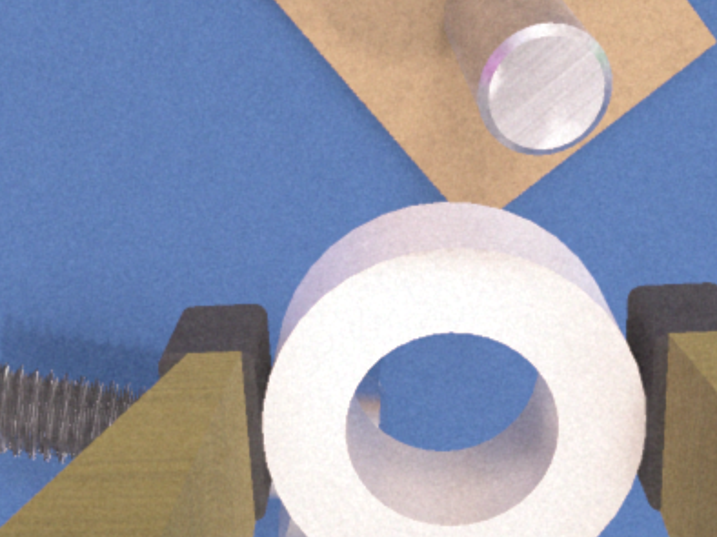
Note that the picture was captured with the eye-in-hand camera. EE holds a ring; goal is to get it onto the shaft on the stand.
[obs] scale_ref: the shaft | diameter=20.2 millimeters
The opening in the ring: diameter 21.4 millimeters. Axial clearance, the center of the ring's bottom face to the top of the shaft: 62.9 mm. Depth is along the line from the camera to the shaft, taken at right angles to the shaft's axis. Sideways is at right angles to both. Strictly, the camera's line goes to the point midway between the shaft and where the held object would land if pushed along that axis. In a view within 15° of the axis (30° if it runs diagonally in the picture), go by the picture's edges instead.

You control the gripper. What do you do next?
Tilt the ring's tail end 8 degrees away from the camera, pivoting on its leading end. Move the ring 24.4 mm right and 4.4 mm towards the camera. Then guide it straight on.
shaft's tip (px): (546,93)
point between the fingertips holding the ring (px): (445,375)
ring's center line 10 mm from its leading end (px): (447,398)
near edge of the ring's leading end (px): (380,215)
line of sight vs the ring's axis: 20 degrees
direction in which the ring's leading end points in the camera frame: [0.11, -0.39, 0.92]
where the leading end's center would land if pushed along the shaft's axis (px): (404,182)
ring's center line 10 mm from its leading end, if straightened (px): (452,408)
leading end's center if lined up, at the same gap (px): (642,252)
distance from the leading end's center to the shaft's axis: 24.8 mm
